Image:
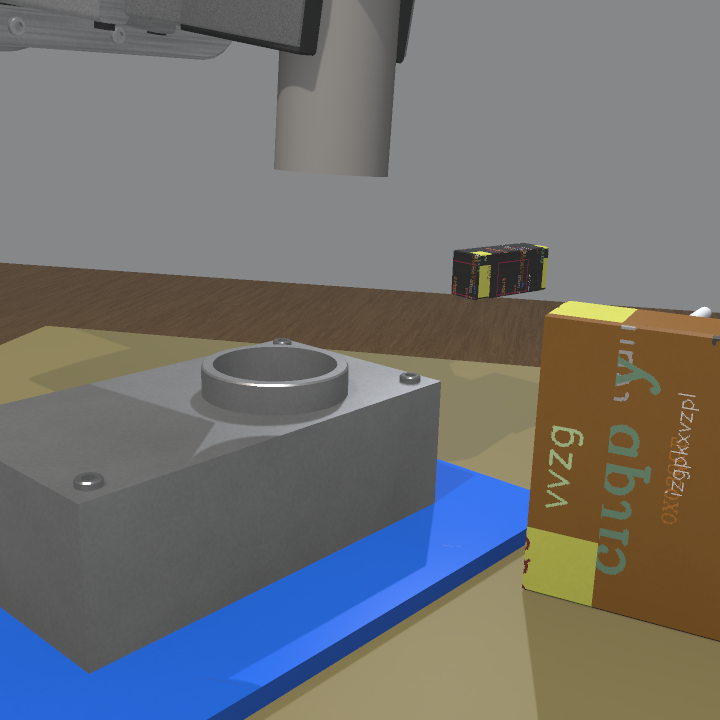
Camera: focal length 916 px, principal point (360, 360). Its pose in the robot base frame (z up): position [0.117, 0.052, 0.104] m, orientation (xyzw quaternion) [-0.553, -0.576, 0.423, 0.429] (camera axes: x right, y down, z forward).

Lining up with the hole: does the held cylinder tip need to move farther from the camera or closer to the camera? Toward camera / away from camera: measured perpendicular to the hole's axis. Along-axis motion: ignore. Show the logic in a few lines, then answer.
Lower end at (330, 172), hole at (275, 363)
Gap along the axis ≈ 43.2 mm
Pushed straight in, it lands at (327, 352)
Its miss has a component of 10.9 px farther from the camera
Scale that way ≈ 1.14 px/mm
Offset = 10.9 / 1.14 = 9.6 mm
Answer: Closer

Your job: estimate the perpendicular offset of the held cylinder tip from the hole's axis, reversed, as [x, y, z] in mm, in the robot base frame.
[10.5, -11.7, 0.0]

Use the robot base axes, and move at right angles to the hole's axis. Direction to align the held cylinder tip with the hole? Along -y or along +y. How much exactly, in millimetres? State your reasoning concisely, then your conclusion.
Move right ≈ -12.5 mm, along [-0.08, 1.00, 0.00]
Move farther from the camera ≈ -9.5 mm, along [-1.00, -0.08, 0.00]
y: -12.5 × 1.0 + -9.5 × -0.08 = -11.7 mm
Answer: 11.7 mm -y

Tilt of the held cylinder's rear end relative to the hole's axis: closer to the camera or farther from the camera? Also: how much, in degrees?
3° farther

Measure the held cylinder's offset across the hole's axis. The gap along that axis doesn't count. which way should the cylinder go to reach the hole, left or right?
left

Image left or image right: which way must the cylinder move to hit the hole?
Image left

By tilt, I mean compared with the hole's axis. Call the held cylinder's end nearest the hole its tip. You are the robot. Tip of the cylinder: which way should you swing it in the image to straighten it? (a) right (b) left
a

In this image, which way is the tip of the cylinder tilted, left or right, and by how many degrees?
Left, 2 degrees

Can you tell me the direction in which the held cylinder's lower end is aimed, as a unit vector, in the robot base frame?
[0.05, -0.04, -1.00]

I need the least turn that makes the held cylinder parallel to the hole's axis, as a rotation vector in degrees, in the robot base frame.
[2, 3, 0]

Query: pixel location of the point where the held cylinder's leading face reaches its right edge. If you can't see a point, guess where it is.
(387, 176)

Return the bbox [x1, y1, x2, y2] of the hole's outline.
[212, 346, 336, 381]

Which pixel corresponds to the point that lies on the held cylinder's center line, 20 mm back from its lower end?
(336, 82)

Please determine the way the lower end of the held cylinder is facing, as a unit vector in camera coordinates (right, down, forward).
[-0.07, 0.97, 0.22]

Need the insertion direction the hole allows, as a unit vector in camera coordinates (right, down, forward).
[-0.03, 0.96, 0.27]

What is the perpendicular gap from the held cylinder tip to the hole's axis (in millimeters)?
15.7
